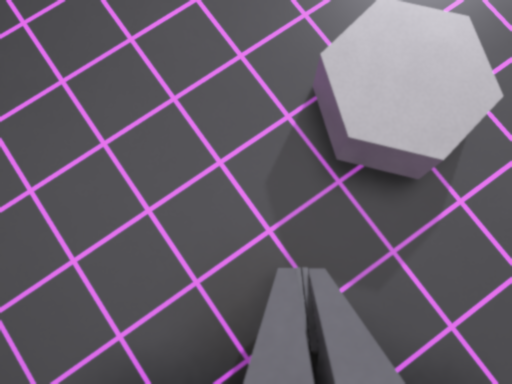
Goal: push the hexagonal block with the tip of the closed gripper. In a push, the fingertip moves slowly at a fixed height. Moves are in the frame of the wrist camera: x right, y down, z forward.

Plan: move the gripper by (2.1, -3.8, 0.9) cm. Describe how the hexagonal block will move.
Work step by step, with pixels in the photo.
The push goes from (300, 284) to (375, 134).
In the photo, it goes mostly up.
The center of mass is at (400, 90).
The push's line passes through the center of mass.
Pushing up, through the center of mass, slides it with almost no turn.
Answer: It slides along with almost no turn.
